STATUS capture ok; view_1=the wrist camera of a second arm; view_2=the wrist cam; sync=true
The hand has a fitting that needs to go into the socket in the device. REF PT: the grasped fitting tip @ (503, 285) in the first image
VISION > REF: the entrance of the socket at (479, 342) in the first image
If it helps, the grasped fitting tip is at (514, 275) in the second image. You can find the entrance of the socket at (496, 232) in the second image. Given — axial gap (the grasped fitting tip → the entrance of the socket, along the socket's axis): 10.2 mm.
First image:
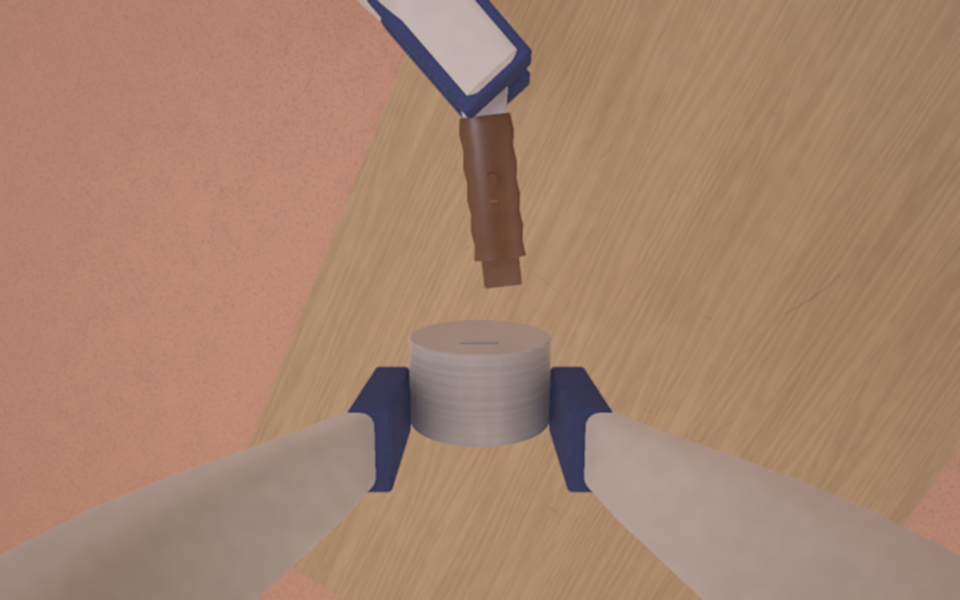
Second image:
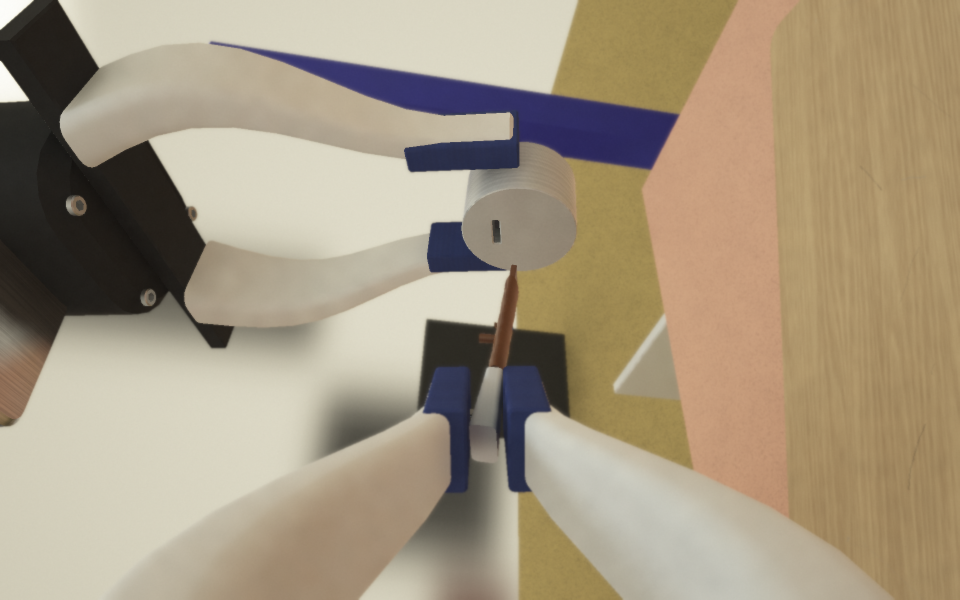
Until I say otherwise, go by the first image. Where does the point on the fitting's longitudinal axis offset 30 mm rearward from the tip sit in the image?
(486, 128)

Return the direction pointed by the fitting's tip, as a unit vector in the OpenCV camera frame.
[0.12, 0.96, 0.26]

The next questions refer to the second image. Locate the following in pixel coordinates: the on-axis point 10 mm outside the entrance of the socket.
(493, 261)

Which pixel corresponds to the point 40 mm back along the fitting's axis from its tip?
(489, 410)

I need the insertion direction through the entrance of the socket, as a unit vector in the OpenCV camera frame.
[0.08, -0.77, 0.63]

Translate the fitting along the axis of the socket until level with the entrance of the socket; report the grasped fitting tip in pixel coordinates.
(516, 245)

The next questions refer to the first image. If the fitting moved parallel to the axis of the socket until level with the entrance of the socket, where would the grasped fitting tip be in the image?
(502, 336)

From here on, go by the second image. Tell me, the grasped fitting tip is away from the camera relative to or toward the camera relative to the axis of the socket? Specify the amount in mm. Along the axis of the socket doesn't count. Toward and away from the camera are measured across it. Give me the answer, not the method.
away, 4 mm

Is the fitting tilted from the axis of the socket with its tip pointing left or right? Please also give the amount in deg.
right, 5 degrees

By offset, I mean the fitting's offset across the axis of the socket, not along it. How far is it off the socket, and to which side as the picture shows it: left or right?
5 mm to the right

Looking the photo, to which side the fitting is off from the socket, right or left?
Right

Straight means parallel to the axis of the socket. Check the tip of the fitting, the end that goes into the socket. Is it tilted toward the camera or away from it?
Away from it

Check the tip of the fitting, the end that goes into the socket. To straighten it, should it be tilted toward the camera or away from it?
Toward the camera

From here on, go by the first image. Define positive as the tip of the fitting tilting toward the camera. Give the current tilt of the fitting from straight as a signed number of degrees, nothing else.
-5

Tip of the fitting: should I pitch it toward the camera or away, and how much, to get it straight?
Toward, 5°
